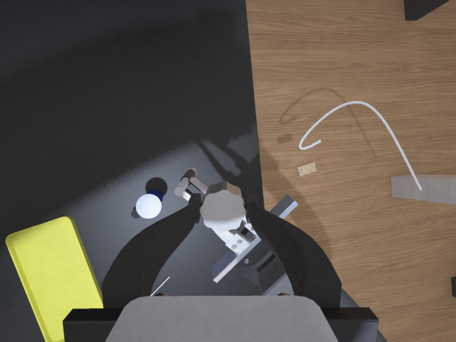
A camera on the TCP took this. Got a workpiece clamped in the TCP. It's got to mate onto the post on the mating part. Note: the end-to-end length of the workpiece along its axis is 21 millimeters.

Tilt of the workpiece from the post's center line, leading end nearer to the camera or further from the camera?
nearer
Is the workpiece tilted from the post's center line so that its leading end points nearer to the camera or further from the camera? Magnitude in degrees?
nearer, 4.7°
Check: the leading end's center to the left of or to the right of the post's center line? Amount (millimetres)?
right, 36 mm
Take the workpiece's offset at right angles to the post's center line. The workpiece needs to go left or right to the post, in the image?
Left
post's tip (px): (178, 191)
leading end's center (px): (223, 200)
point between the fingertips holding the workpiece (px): (223, 204)
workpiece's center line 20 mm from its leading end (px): (223, 210)
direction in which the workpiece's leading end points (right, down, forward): [-0.01, -0.26, 0.97]
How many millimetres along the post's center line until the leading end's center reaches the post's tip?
Hard to tell from this far: probably 0 to 17 mm. A closer look would settle it.
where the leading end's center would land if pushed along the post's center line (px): (223, 200)
